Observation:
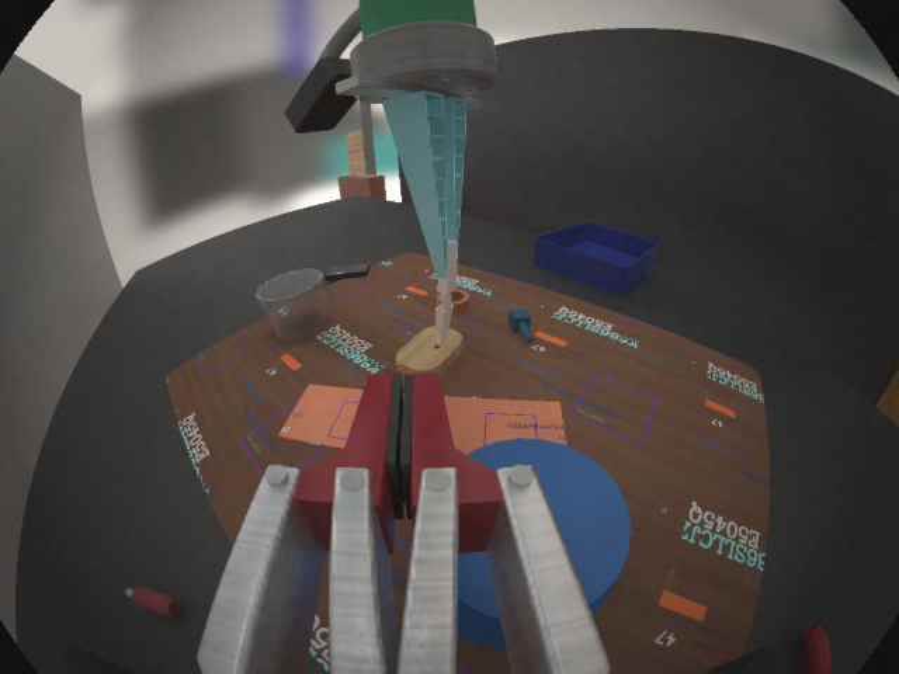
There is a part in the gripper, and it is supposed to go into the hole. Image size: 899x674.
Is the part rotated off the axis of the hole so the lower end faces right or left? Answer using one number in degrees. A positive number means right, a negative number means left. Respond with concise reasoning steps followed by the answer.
Lower end at (440, 343)
50 mm back along its center line: (447, 282)
If it were straight, that would be at (437, 282)
The difference has a component of 10.5 px right
At about 1.49 px/mm, that's 10.5 / 1.49 = 7.0 mm
Its top leans asin(7.0 / 50) = 8° that way, so its lower end points left
Final answer: -8

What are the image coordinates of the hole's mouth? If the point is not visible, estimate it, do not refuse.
(437, 346)

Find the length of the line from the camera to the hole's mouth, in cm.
24.3 cm

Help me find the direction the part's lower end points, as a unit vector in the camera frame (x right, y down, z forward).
[-0.10, 0.82, 0.56]

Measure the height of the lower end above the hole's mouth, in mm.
0.8 mm

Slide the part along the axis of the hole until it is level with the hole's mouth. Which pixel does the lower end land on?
(440, 344)
